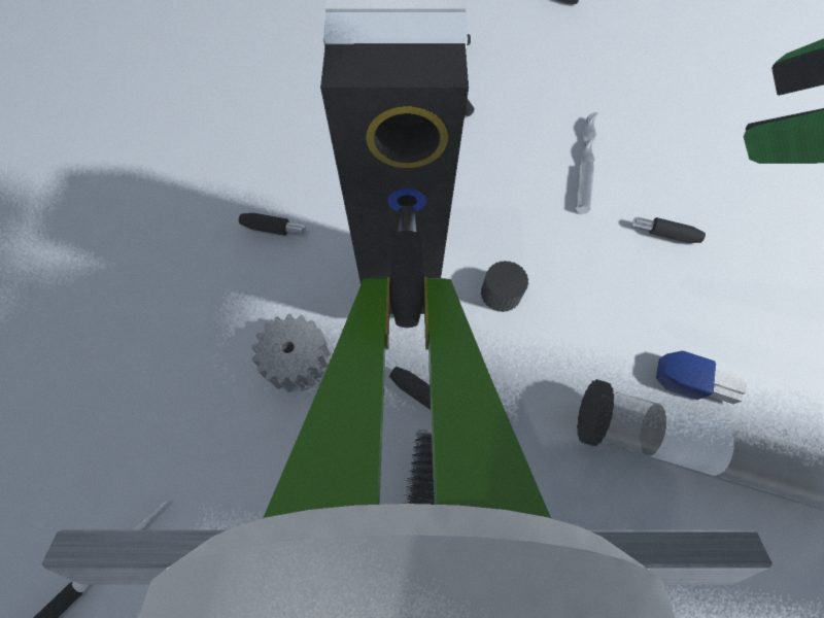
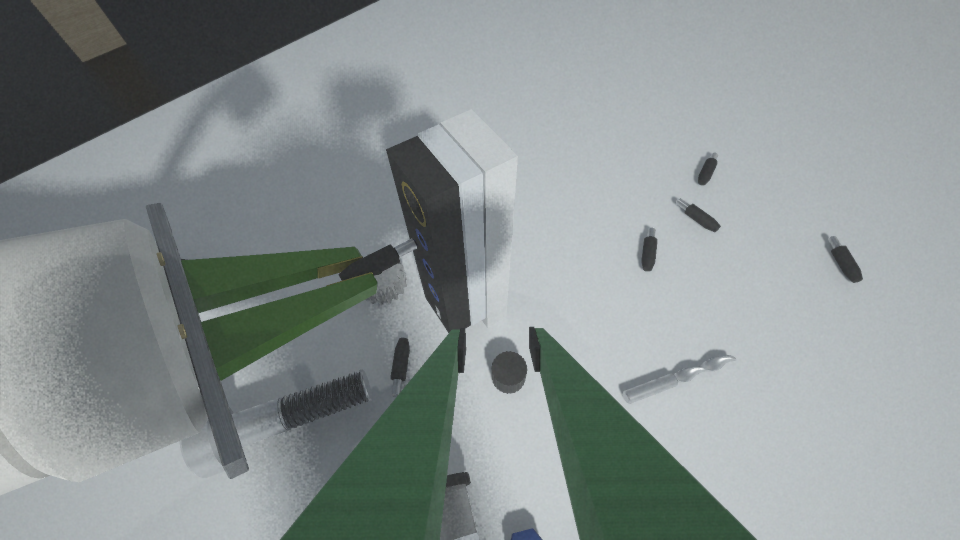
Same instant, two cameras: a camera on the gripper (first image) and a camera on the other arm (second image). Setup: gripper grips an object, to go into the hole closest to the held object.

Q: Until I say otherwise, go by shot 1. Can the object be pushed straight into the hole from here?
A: Yes. It's lined up and straight, so guide it straight in.
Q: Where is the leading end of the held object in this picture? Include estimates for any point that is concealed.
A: [407, 209]
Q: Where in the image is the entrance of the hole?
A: [407, 201]
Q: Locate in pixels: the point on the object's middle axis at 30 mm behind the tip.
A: [407, 297]
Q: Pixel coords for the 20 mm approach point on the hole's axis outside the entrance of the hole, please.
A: [407, 256]
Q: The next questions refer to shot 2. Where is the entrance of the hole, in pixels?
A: [421, 240]
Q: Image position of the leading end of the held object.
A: [415, 242]
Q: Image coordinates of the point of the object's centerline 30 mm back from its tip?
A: [358, 272]
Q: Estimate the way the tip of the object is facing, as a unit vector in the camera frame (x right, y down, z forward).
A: [0.84, -0.47, 0.27]
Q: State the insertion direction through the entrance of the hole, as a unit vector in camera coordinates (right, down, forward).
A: [0.84, -0.47, 0.27]
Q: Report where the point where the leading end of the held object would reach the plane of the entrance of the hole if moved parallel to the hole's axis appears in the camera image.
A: [421, 239]
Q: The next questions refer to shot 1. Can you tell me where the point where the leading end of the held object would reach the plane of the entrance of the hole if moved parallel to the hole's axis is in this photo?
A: [407, 200]
